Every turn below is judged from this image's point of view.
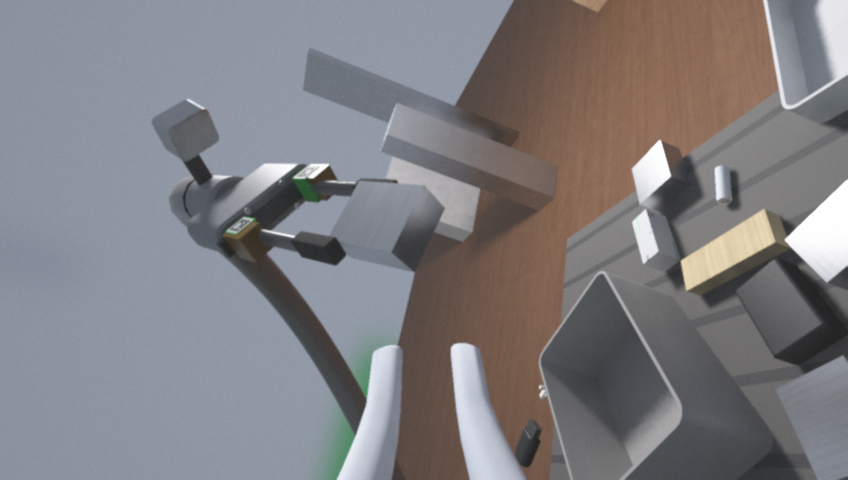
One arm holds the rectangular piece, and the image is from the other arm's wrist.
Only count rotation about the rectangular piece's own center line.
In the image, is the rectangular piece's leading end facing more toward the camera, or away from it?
toward
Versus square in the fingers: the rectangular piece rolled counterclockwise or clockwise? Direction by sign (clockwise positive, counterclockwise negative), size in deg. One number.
-19.7
